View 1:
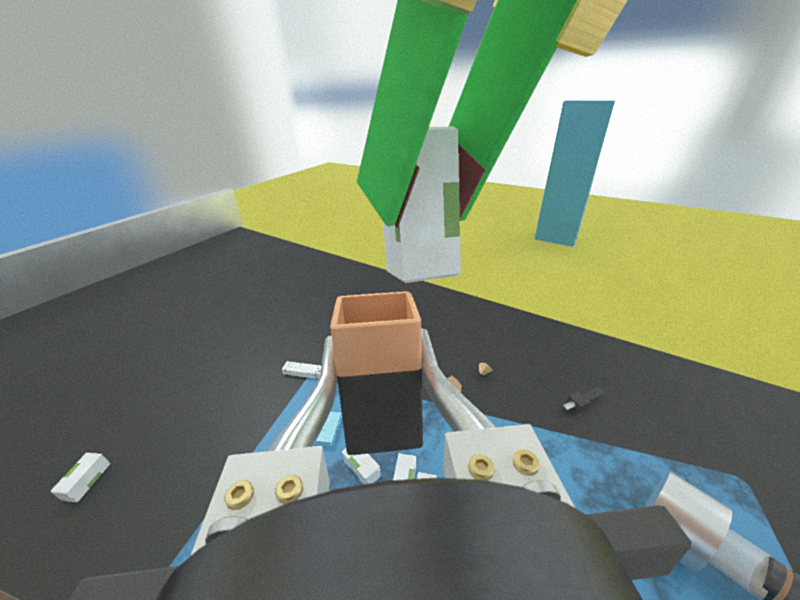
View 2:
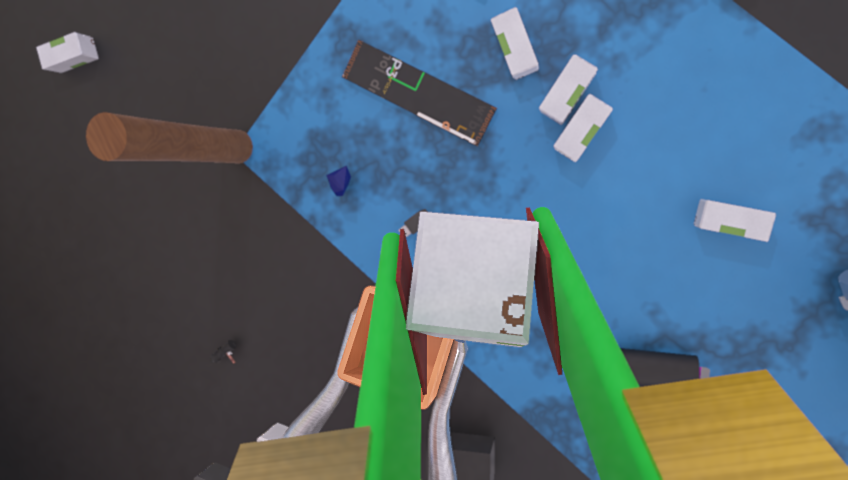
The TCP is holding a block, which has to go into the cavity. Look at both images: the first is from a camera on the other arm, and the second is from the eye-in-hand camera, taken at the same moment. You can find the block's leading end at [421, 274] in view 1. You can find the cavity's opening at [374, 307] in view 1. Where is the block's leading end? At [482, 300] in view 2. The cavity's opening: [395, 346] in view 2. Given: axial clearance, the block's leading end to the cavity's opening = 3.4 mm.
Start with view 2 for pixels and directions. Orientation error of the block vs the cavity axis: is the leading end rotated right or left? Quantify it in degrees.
left, 1 degree
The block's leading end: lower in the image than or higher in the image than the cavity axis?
higher
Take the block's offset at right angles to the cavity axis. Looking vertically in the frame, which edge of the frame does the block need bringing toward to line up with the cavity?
The bottom edge
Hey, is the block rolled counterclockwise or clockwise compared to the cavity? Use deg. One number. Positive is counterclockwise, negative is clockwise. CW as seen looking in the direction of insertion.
+12
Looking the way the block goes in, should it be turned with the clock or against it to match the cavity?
With it
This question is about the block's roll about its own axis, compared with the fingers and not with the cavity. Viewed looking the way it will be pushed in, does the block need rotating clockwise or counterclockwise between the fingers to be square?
counterclockwise
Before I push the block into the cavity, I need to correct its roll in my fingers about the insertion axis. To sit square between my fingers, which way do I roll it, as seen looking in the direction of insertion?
Counterclockwise
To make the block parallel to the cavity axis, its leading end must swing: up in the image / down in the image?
up
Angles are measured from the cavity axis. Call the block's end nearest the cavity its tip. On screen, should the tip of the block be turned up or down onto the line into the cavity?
up
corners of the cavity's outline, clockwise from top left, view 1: [341, 297], [405, 292], [414, 318], [336, 324]
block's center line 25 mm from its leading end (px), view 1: [417, 192]
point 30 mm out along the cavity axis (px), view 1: [366, 192]
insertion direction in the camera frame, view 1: [0.04, 0.93, 0.36]
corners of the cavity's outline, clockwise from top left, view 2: [369, 292], [448, 319], [422, 402], [343, 373]
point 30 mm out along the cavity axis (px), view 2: [361, 361]
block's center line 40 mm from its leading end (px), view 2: [472, 275]
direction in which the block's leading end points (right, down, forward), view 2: [0.14, 0.20, 0.97]
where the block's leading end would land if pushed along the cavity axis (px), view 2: [483, 300]
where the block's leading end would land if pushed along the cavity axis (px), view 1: [422, 284]
